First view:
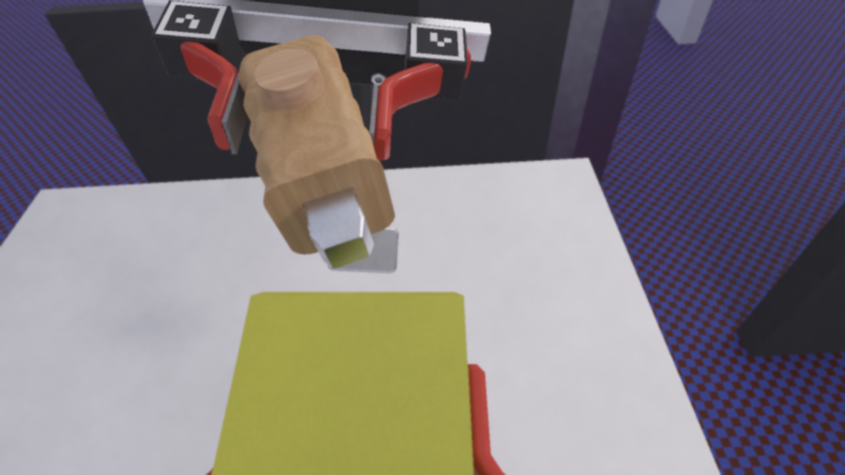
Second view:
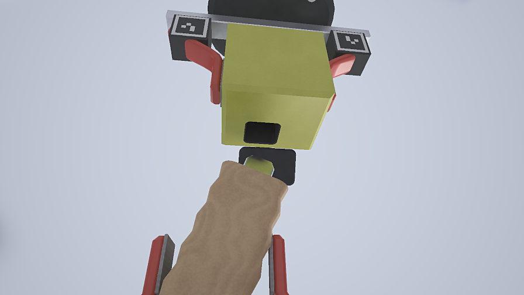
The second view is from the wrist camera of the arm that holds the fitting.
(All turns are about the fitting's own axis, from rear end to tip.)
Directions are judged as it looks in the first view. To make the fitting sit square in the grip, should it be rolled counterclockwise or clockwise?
Clockwise
